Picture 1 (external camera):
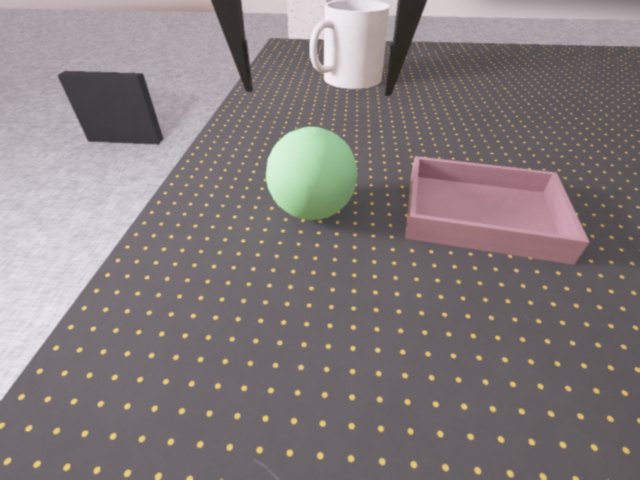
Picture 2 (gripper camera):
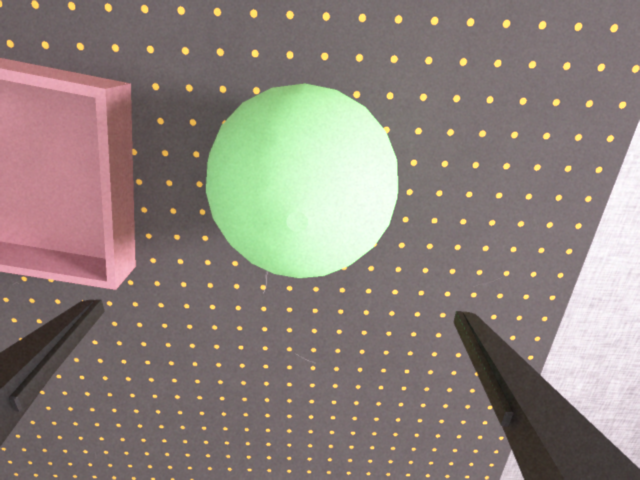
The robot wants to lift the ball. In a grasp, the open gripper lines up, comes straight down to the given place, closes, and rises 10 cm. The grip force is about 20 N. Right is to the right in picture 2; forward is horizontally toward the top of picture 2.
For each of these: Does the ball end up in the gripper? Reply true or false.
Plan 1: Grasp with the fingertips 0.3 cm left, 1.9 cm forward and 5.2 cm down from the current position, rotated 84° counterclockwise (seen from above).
true
